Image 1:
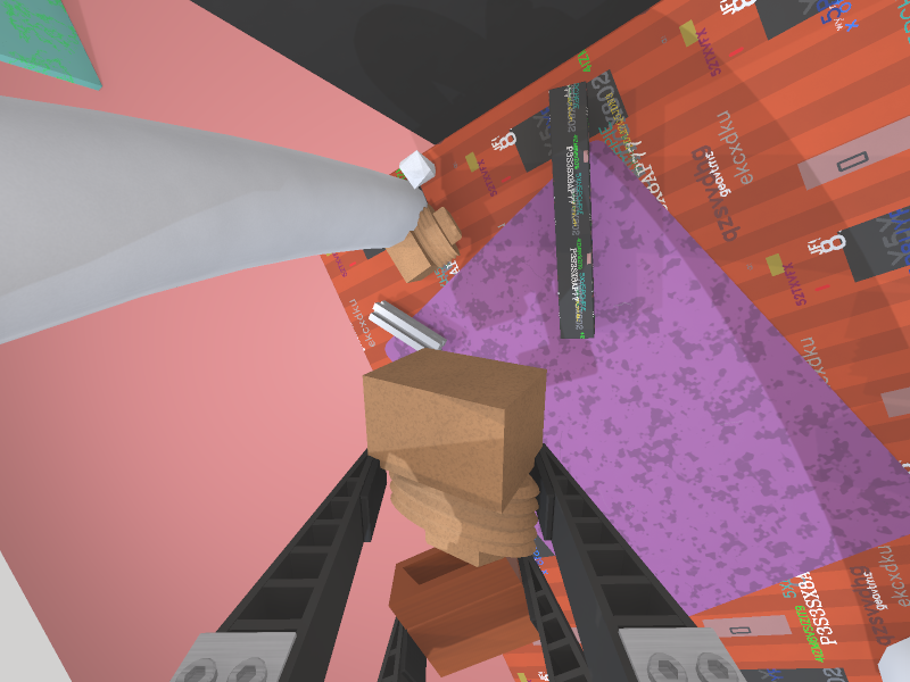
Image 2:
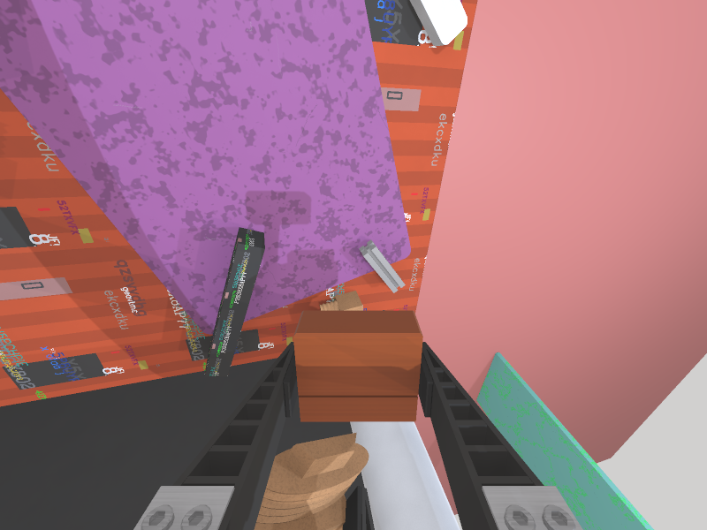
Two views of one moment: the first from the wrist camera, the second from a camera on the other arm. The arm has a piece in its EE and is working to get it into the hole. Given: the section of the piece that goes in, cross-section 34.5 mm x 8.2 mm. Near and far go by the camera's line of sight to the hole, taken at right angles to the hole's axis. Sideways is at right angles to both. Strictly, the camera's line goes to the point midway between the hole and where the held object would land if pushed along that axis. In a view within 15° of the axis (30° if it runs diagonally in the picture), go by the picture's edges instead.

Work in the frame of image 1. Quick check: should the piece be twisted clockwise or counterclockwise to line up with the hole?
counterclockwise
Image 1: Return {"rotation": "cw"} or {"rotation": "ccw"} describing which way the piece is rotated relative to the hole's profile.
{"rotation": "cw"}
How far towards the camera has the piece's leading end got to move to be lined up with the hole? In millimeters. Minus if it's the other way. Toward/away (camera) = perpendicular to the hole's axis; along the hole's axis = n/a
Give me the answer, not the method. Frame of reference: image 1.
-14.7
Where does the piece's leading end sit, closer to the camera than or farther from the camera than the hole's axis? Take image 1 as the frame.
closer
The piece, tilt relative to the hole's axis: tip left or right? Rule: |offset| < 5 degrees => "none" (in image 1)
left
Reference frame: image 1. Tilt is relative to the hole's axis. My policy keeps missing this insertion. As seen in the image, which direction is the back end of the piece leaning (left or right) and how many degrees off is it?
Right, 25 degrees
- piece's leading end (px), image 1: [457, 547]
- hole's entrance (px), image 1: [446, 560]
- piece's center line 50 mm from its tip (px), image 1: [456, 422]
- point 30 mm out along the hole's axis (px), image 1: [409, 504]
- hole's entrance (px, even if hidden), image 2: [358, 404]
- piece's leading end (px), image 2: [332, 446]
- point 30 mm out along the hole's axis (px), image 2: [358, 451]
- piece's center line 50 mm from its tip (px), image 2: [288, 511]
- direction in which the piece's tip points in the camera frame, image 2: [0.46, -0.83, -0.31]
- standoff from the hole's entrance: 13.1 mm
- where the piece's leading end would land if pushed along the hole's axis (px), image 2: [331, 423]
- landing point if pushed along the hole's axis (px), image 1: [473, 573]
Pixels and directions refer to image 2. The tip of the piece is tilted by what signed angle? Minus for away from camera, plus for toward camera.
+2°
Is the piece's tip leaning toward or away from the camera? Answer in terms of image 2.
It's leaning toward the camera.
